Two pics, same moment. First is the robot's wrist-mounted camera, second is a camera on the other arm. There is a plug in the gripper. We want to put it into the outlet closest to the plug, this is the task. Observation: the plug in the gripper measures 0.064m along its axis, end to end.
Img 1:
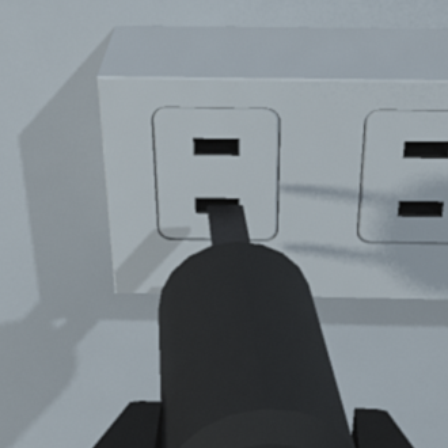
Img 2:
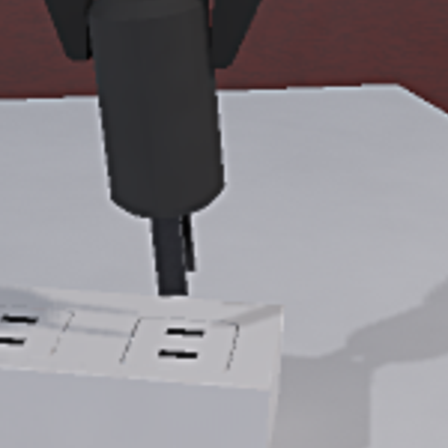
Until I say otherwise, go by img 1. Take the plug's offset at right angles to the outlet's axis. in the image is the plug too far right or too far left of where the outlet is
too far right
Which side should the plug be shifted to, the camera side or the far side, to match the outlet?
The camera side, 5.9 mm.
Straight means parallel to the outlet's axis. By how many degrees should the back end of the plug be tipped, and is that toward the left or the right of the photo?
6.6°, toward the left.
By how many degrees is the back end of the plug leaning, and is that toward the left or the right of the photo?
6.6°, toward the right.
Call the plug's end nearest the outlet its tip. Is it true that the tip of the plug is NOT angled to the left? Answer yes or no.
no
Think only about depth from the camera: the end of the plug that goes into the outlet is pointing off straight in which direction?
Away from the camera
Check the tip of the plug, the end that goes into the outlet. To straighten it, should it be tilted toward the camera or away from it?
Toward the camera
